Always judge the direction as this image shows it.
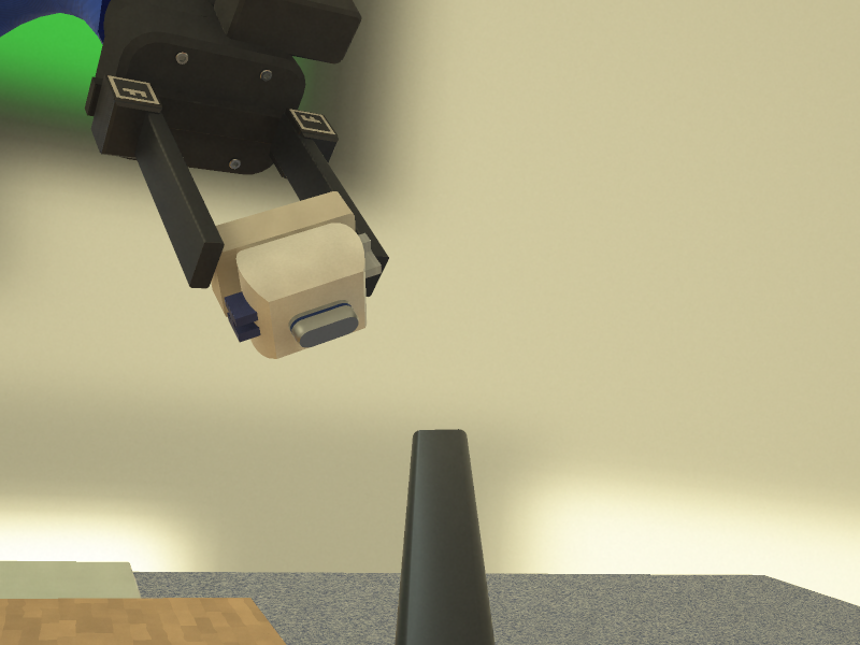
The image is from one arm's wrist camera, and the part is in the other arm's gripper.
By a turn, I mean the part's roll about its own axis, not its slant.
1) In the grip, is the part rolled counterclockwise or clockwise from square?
Counterclockwise
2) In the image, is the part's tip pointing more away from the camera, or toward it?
Toward
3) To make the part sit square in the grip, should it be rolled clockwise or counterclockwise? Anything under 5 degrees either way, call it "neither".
Clockwise
